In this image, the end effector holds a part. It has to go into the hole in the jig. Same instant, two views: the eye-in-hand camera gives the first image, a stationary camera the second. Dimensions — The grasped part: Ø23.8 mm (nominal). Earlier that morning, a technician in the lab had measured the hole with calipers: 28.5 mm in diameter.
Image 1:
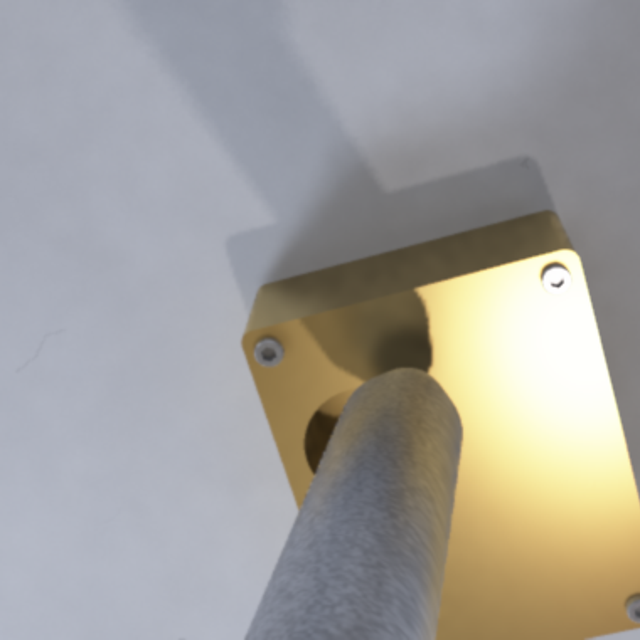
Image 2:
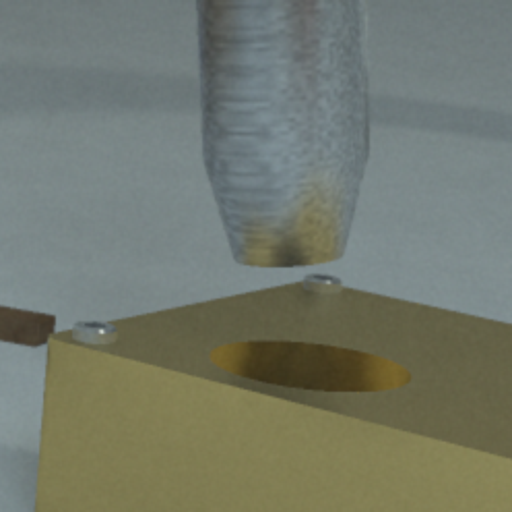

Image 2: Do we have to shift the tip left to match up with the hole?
no
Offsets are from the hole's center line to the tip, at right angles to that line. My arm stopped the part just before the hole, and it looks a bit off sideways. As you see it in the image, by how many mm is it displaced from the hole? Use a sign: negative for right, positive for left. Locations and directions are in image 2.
+4.9 mm
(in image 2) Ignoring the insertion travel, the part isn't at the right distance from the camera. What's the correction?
Bring it closer to the camera.
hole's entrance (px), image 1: (368, 446)
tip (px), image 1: (408, 404)
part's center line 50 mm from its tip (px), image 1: (377, 515)
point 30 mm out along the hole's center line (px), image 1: (365, 520)
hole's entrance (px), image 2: (310, 365)
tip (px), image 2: (288, 256)
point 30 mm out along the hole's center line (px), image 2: (337, 148)
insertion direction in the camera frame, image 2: [-0.08, 0.93, 0.35]
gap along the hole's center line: 11.7 mm
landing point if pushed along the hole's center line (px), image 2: (279, 335)
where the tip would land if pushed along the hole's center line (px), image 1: (407, 380)
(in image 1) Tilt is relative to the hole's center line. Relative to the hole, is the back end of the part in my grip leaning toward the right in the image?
No
